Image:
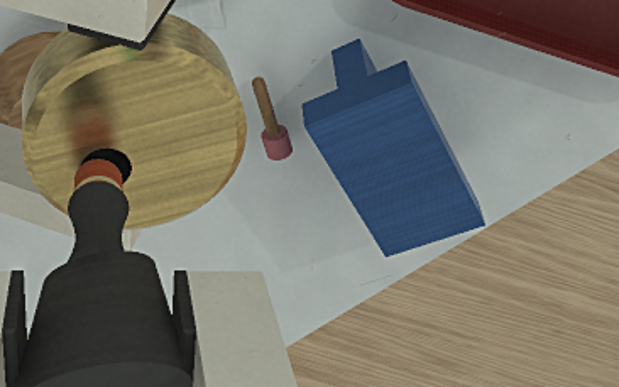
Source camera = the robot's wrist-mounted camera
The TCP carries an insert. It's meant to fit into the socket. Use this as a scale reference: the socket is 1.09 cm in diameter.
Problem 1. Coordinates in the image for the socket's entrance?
(105, 169)

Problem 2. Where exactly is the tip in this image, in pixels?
(98, 179)

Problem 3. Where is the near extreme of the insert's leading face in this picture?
(96, 159)

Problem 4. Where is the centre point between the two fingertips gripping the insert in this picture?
(98, 318)

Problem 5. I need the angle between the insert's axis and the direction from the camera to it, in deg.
27

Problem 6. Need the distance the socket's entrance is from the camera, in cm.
18.5 cm

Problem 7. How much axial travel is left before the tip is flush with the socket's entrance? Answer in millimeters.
3.5 mm

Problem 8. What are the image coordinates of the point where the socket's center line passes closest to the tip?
(107, 179)

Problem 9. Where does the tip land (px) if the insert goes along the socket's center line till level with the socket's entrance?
(97, 169)

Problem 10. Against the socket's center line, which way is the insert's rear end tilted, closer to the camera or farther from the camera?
closer

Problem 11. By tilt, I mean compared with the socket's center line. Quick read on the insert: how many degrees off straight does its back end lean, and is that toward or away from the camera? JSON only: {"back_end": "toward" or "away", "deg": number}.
{"back_end": "toward", "deg": 11}

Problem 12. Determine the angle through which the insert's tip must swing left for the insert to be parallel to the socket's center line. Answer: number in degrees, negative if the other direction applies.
3

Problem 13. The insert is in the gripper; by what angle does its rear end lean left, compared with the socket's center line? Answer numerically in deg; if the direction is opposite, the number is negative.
3

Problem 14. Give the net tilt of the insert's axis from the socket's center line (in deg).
11
